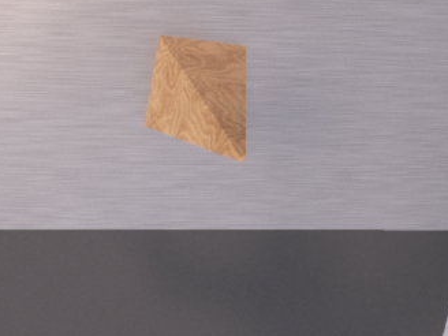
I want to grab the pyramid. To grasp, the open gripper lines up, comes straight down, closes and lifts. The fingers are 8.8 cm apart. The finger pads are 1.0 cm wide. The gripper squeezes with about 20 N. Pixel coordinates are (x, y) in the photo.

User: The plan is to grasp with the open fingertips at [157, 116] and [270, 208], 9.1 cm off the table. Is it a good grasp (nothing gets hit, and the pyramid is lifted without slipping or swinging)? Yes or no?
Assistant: No
